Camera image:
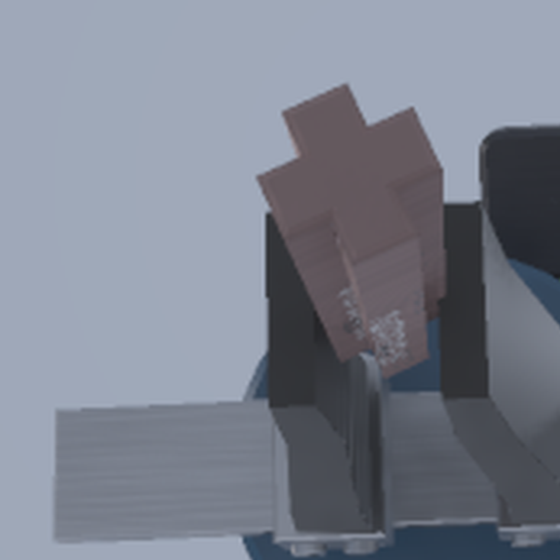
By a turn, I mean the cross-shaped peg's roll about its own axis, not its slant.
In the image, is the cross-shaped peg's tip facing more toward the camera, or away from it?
Toward
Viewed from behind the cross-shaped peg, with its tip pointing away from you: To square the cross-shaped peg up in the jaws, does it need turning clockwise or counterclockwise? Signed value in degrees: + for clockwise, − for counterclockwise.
-22.3
